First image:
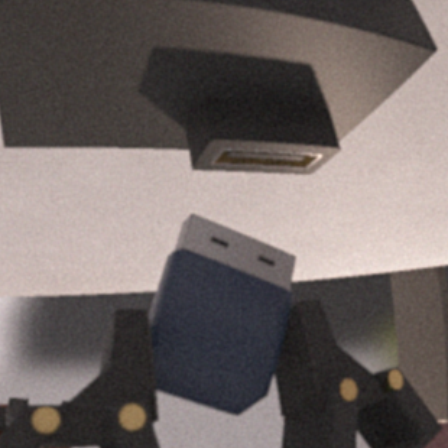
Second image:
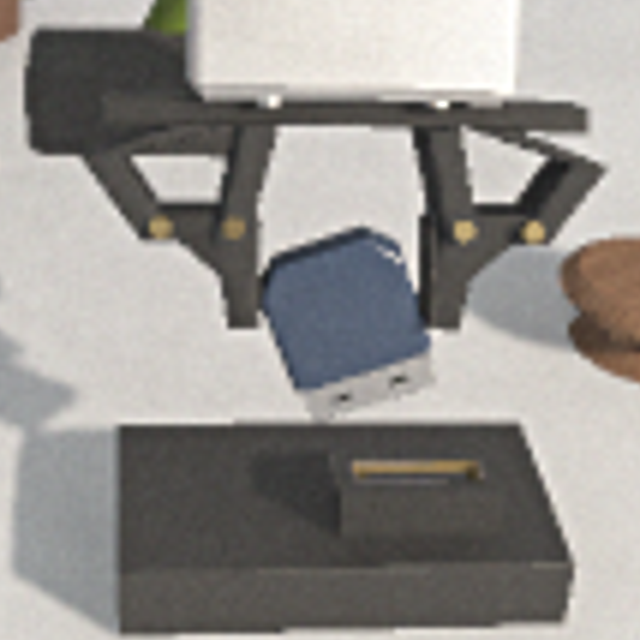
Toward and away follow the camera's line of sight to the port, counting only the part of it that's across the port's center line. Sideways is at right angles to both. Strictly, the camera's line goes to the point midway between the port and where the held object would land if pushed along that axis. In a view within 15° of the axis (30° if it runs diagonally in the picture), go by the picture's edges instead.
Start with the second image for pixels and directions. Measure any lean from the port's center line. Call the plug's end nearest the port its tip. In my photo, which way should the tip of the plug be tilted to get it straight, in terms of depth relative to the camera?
Toward the camera

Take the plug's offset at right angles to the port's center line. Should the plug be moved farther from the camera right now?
Yes

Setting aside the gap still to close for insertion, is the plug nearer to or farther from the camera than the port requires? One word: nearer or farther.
nearer

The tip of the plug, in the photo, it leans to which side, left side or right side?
right

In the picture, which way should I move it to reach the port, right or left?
right

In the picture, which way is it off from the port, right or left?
left
